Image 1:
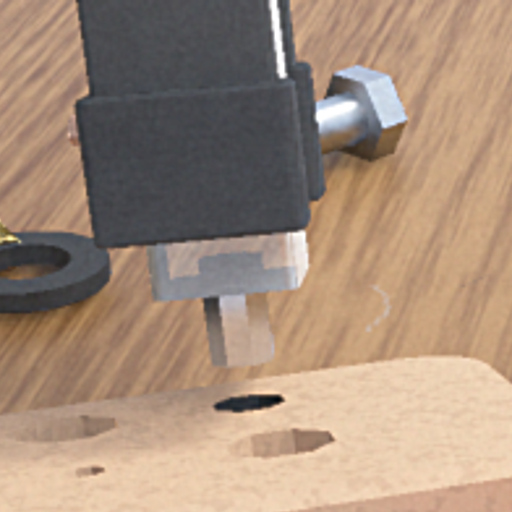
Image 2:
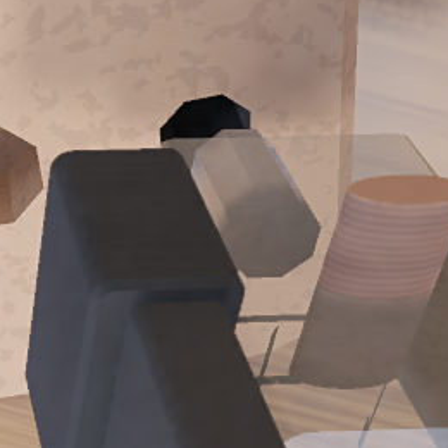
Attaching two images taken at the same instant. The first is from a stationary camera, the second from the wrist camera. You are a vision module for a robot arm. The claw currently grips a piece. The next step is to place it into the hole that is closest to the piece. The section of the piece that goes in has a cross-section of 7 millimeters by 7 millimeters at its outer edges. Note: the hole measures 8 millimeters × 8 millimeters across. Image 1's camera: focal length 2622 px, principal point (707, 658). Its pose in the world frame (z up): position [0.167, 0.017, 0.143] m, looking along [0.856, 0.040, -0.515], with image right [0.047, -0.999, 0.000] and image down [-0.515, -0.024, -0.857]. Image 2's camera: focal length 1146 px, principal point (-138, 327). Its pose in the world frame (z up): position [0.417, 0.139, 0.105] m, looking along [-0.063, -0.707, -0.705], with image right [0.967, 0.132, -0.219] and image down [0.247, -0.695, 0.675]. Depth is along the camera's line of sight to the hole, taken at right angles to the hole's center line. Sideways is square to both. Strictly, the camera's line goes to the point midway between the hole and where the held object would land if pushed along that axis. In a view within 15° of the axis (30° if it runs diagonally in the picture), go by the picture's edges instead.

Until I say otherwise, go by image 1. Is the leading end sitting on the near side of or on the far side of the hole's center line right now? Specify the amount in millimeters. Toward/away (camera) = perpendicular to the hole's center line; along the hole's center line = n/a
far side, 1.2 mm
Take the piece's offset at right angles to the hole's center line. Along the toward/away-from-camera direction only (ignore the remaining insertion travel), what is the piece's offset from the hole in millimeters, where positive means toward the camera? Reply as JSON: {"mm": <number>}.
{"mm": -1.2}
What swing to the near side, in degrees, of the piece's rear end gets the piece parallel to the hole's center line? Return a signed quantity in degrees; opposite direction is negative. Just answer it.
3
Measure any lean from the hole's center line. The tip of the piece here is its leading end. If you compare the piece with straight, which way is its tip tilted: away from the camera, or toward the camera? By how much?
Toward the camera, 3 degrees
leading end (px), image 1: (243, 361)
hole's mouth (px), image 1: (249, 403)
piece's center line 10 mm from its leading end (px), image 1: (232, 274)
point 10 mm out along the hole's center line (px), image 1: (237, 316)
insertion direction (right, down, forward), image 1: [0.07, 0.94, 0.33]
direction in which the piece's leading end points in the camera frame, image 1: [0.08, 0.96, 0.28]
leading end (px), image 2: (230, 162)
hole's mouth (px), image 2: (205, 136)
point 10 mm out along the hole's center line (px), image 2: (230, 198)
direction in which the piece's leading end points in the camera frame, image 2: [-0.04, -0.65, 0.76]
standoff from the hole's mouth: 4.5 mm
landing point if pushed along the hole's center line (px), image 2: (219, 134)
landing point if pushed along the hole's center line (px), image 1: (248, 400)
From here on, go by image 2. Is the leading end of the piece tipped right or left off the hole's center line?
left
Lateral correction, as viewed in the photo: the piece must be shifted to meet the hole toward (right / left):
Left
